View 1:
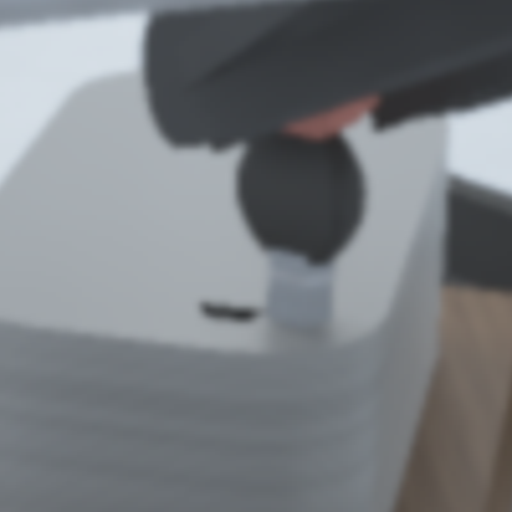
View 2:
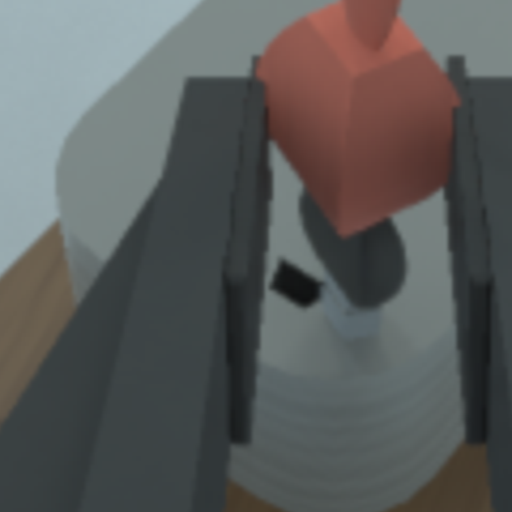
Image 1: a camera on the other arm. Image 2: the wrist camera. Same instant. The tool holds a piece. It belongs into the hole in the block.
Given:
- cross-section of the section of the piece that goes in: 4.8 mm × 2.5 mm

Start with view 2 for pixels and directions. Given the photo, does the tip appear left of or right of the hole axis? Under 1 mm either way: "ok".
right
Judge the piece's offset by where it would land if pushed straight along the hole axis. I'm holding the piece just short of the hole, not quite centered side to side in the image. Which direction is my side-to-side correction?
Leftward.
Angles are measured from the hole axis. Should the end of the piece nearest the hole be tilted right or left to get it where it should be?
right
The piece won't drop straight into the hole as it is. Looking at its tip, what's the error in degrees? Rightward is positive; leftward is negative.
-1.7°
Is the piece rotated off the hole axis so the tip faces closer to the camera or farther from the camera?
closer
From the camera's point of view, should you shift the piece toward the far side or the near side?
The far side
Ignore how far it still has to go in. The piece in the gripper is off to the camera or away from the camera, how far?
To the camera, 2.9 mm.
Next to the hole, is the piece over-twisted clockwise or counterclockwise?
clockwise
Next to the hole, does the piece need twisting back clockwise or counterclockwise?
counterclockwise
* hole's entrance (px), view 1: (229, 313)
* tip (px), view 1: (293, 318)
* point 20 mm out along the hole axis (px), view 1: (239, 52)
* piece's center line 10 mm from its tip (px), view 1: (300, 186)
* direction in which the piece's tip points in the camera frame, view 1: [-0.02, 0.97, 0.22]
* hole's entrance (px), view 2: (297, 286)
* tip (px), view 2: (347, 318)
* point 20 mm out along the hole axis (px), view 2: (293, 118)
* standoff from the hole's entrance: 0.2 mm
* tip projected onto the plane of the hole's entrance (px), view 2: (347, 319)
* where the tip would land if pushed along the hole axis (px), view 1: (293, 321)
